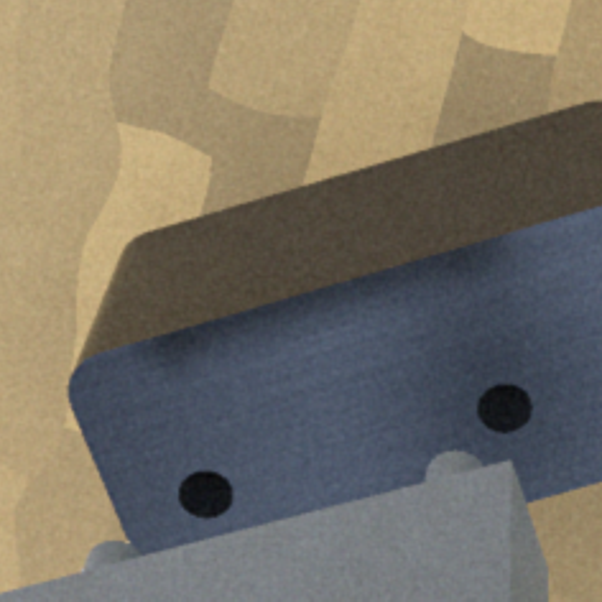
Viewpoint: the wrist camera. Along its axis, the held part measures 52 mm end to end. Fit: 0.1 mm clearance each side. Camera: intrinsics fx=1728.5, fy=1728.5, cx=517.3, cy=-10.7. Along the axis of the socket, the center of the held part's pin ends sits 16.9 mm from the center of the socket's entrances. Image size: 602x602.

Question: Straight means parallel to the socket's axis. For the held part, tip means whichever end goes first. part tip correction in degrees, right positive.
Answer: -2
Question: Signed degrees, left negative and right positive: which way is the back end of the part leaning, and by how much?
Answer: -2°
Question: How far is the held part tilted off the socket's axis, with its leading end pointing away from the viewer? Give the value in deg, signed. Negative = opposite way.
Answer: -1
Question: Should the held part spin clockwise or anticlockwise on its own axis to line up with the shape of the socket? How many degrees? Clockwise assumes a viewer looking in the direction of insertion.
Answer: 0 deg
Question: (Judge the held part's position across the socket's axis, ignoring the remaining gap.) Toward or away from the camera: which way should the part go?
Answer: Away from the camera
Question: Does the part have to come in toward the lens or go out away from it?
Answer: out
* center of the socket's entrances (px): [354, 451]
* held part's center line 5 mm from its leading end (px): [276, 558]
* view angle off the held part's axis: 35 deg
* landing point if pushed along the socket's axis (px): [302, 398]
